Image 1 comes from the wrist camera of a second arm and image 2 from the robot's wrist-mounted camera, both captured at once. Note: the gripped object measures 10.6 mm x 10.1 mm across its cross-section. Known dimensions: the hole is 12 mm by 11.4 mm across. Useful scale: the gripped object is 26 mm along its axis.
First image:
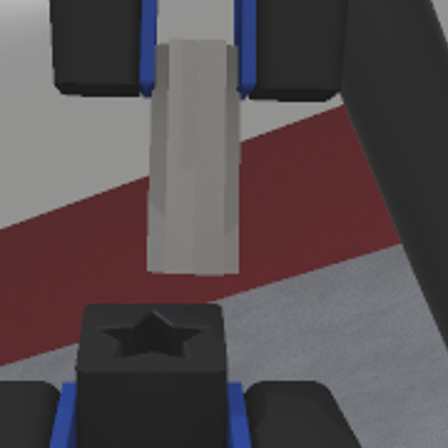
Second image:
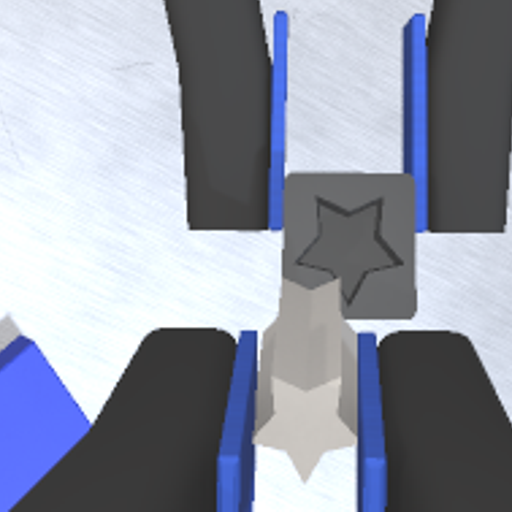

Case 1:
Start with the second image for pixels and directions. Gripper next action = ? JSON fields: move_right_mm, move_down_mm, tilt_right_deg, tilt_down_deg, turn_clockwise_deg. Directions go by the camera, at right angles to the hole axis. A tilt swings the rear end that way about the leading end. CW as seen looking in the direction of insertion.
{"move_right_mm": 4.6, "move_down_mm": -8.0, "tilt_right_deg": 2, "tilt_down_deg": -20, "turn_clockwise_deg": 0}
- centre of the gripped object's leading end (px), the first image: (192, 273)
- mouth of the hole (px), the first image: (152, 335)
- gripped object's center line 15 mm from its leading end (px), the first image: (195, 139)
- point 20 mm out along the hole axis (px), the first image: (152, 155)
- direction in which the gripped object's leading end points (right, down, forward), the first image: [-0.02, 0.97, -0.25]
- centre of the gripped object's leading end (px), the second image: (310, 317)
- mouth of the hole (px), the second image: (349, 244)
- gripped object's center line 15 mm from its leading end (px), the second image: (307, 374)
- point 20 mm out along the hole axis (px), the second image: (357, 236)
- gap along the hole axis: 4 mm
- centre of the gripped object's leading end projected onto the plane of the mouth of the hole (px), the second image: (309, 317)
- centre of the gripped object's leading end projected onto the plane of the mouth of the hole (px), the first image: (192, 304)
